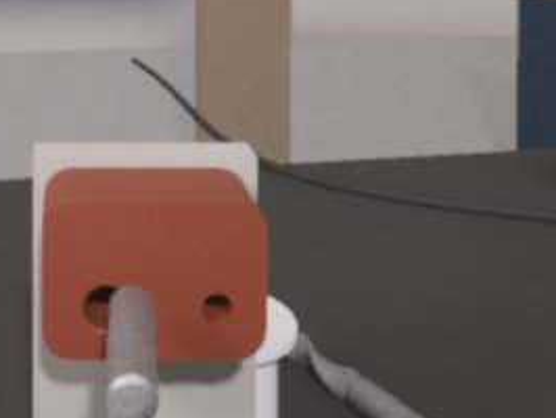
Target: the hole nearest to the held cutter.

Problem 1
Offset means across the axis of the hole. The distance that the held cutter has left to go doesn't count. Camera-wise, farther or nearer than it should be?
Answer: Nearer

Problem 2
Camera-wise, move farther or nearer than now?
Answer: Farther

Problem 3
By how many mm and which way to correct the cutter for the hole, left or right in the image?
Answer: 4.9 mm left

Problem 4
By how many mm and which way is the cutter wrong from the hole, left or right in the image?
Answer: 4.9 mm right

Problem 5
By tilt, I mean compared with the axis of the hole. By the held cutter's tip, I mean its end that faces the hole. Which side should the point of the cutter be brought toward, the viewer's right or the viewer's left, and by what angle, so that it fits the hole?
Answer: The viewer's left, 4.5°
